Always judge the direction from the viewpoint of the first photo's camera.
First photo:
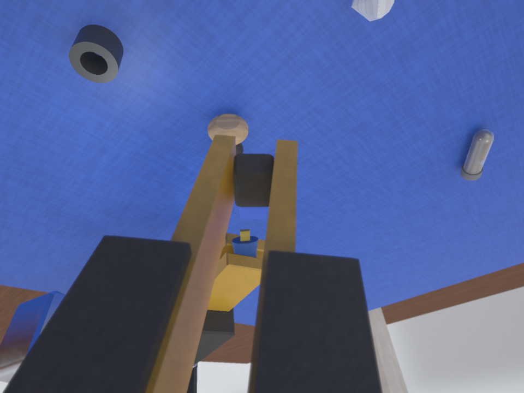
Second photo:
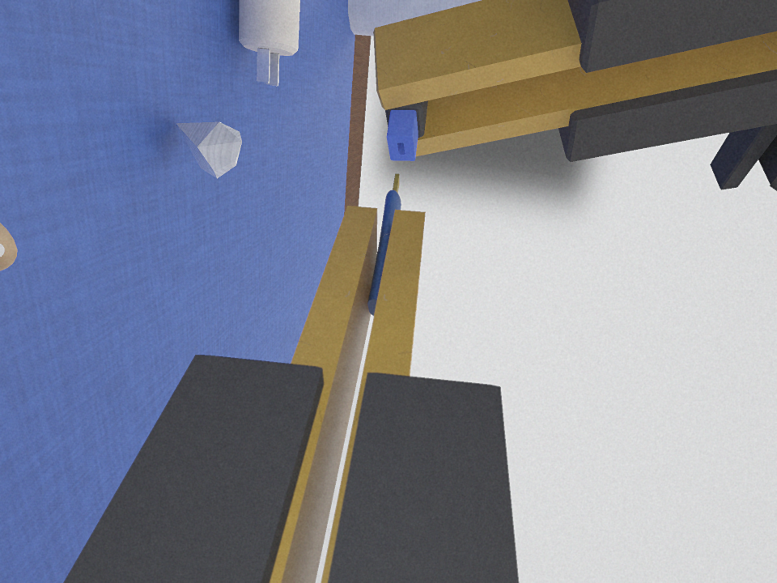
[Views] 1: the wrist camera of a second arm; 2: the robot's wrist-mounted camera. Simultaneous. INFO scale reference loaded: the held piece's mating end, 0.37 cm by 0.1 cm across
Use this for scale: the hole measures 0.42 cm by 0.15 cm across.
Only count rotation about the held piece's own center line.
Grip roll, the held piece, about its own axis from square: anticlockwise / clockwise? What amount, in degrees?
0°
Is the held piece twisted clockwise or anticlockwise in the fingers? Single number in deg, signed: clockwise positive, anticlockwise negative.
0
